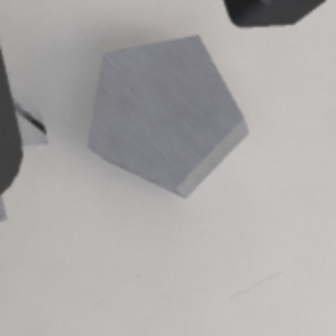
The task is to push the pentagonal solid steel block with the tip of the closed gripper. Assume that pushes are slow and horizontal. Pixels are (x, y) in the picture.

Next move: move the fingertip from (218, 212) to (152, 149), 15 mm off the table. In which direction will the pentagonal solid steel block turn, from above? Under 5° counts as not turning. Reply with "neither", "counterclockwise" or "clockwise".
clockwise
